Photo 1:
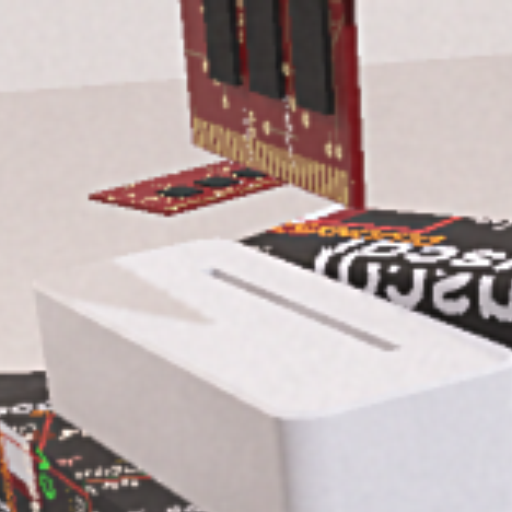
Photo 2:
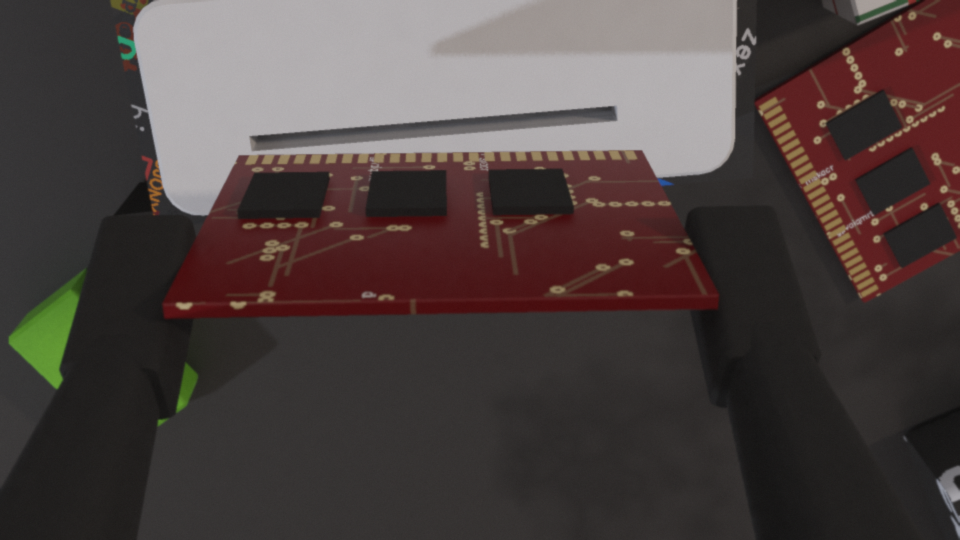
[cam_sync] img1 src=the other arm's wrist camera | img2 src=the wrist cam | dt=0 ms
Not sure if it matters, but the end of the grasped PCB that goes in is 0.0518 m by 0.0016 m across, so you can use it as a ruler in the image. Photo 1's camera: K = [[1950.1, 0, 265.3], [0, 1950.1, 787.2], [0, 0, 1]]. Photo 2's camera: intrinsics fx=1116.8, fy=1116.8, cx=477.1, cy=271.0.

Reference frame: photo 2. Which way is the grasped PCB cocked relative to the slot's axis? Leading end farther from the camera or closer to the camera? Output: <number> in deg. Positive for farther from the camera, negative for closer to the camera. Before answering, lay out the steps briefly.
Leading end at (441, 157)
30 mm back along its center line: (442, 249)
If it were straight, that would be at (442, 242)
The difference has a component of 6.6 px farther from the camera
At about 8.91 px/mm, that's 6.6 / 8.91 = 0.7 mm
Its tail end leans asin(0.7 / 30) = 1° that way, so its leading end points closer to the camera
Answer: -1
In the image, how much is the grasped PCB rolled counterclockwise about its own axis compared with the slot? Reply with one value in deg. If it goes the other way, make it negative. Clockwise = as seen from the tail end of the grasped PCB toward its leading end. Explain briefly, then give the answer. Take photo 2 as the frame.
Across its leading end, its midline runs from (244, 160) to (636, 155)
Matched to the slot, that would run from (246, 173) to (637, 141)
So it's rolled about 4° clockwise
Answer: -4
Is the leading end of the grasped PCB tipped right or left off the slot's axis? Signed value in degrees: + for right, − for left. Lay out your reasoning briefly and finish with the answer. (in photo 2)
Leading end at (441, 157)
30 mm back along its center line: (442, 249)
If it were straight, that would be at (442, 242)
The difference has a component of 0.3 px right
At about 9.59 px/mm, that's 0.3 / 9.59 = 0.0 mm
Its tail end leans asin(0.0 / 30) = 0° that way
Answer: 0
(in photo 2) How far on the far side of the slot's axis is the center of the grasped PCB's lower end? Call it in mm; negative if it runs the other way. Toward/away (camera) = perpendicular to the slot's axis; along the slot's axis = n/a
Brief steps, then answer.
Photo 2: leading end at (441, 157), slot at (433, 128)
Photo 1: leading end at (272, 174), slot at (292, 305)
Let g be the gap along the axis, d the offset away from photo 2's camera, and s the offset to the right in photo 2
s ≈ 1.1 mm
In photo 2 it looks 3.7 mm out along the axis: 0.27 g + 0.96 d - 0.01 s = 3.7
In photo 1 it looks 15.9 mm out along the axis: 0.97 g + 0.09 d + 0.24 s = 15.9
Solving: g = 16.2 mm, d = -0.7 mm
Answer: -0.7
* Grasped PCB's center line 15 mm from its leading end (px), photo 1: (262, 46)
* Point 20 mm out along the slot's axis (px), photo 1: (277, 143)
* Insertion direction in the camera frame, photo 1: [0.10, 0.87, 0.48]
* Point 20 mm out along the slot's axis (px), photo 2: (433, 171)
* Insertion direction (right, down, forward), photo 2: [-0.03, -0.39, 0.92]
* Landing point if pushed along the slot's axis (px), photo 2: (441, 124)
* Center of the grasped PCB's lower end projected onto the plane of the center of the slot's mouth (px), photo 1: (284, 305)
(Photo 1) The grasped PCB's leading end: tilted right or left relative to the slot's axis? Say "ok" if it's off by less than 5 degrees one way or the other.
ok
